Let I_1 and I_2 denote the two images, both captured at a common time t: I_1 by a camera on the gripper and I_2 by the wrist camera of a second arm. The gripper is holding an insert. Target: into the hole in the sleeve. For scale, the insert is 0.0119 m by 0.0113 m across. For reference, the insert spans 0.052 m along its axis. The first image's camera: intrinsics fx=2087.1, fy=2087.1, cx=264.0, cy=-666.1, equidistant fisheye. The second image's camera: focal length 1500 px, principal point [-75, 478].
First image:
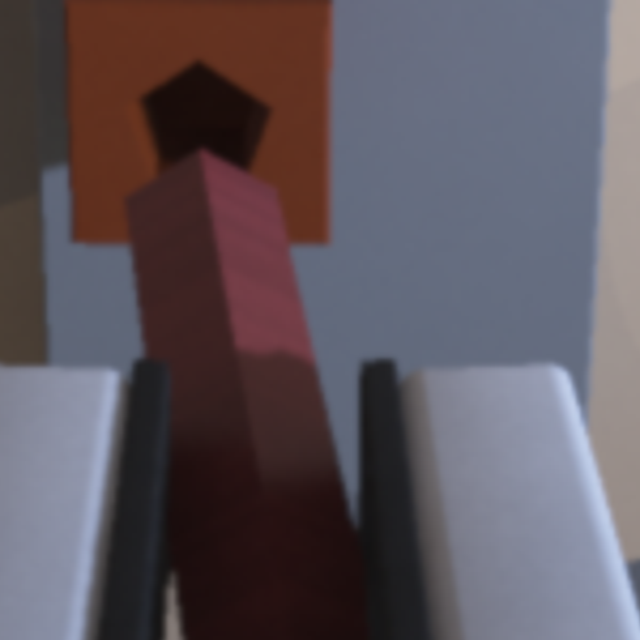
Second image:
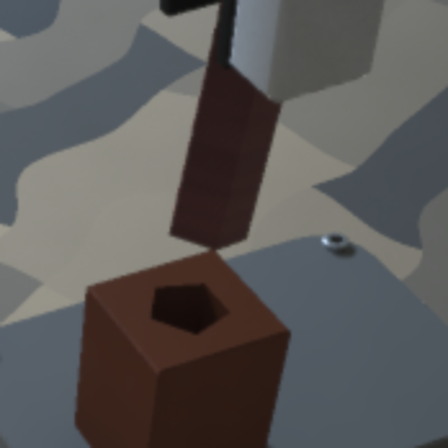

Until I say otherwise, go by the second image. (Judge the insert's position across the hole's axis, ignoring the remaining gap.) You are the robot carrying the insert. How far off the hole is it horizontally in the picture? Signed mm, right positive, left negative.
+1 mm
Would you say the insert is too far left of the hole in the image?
No
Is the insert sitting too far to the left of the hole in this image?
No
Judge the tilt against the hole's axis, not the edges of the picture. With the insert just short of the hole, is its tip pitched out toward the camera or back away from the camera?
Out toward the camera
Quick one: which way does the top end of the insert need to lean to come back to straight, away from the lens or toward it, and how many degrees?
Toward the lens, 12.3°
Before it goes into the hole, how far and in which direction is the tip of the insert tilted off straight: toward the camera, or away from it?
12.3° toward the camera
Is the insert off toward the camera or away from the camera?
away from the camera
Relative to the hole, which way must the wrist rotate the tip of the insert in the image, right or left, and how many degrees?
Right, 4.4 degrees
